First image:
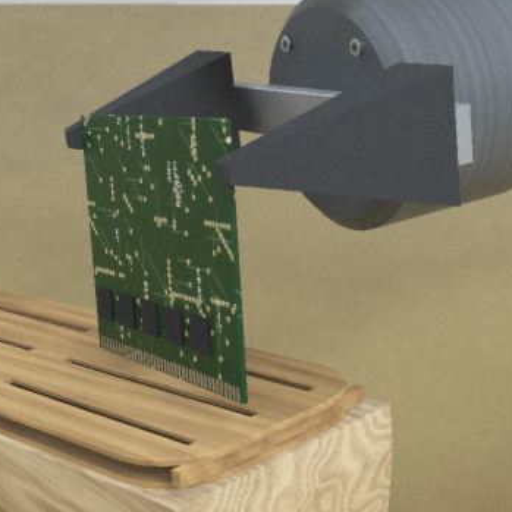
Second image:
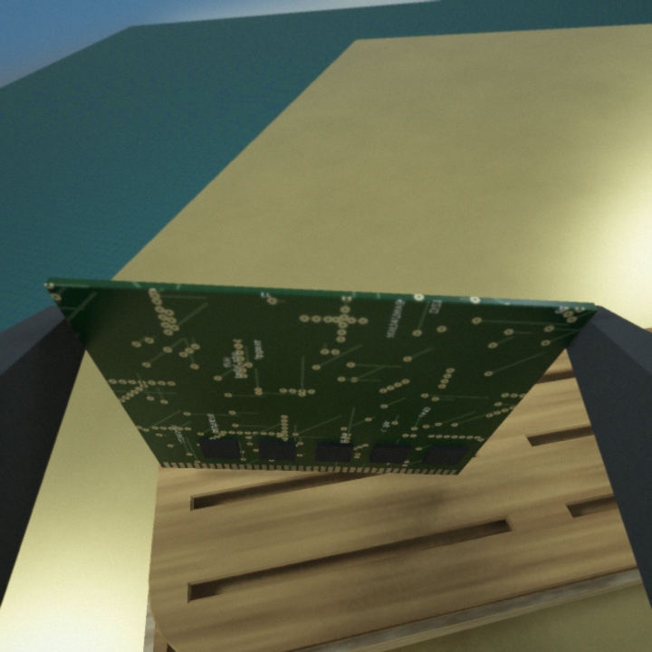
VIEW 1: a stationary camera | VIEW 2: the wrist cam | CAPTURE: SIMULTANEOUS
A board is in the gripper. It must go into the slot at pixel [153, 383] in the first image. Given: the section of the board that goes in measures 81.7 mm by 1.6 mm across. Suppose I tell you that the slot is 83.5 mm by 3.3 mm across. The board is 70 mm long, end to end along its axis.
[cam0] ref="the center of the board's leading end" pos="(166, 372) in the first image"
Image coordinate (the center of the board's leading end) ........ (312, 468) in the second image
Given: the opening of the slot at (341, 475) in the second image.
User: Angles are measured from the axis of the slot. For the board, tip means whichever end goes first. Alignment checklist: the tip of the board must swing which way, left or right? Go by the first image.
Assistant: right
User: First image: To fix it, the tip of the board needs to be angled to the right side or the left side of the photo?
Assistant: It needs to be angled to the right side.
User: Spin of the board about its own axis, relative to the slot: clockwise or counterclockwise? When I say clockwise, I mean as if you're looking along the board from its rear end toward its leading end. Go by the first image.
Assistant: clockwise
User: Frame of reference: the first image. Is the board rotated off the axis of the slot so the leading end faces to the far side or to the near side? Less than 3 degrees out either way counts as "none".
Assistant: near side
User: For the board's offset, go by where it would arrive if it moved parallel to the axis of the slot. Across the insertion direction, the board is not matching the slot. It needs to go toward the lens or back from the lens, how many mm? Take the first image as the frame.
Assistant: Back from the lens, 7.2 mm.
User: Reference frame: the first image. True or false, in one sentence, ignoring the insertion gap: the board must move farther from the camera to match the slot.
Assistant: True, it must move farther from the camera.
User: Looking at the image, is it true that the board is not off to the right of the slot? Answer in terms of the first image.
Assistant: No
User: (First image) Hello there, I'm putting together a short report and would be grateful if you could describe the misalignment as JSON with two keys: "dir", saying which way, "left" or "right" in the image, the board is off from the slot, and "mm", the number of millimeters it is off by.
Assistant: {"dir": "right", "mm": 4.0}
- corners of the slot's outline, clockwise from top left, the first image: (63, 359), (72, 356), (259, 411), (250, 415)
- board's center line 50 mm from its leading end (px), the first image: (153, 191)
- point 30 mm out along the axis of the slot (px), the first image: (140, 281)
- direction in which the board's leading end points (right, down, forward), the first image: [0.05, 0.98, 0.18]
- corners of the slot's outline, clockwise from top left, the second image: (193, 496), (472, 446), (477, 456), (193, 508)
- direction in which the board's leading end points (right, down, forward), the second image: [-0.06, 0.64, 0.77]
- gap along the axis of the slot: 0.53 cm
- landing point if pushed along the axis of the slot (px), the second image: (312, 476)
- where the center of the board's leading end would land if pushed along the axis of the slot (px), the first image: (168, 390)
